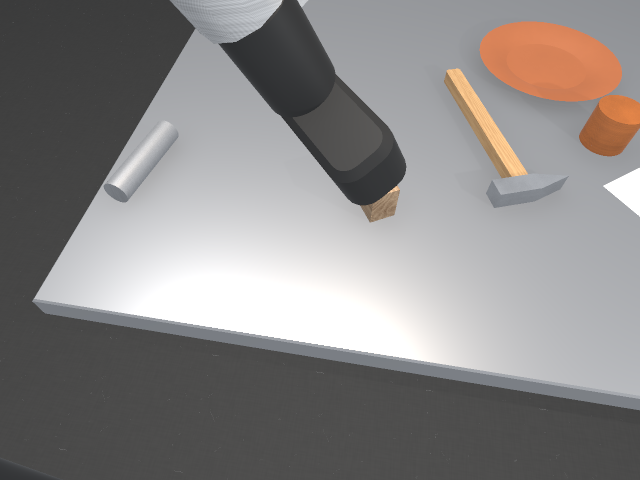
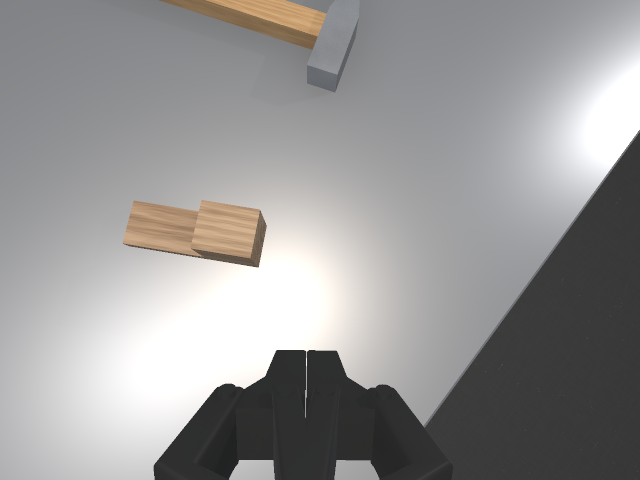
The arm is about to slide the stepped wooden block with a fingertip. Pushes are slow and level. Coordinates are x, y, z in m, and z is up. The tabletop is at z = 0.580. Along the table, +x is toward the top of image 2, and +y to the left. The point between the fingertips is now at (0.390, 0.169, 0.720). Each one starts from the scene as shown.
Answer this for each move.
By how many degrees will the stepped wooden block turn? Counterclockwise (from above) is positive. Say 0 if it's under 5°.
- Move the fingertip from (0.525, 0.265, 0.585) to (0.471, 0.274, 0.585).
28
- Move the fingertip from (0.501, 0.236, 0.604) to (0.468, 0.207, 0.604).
-32
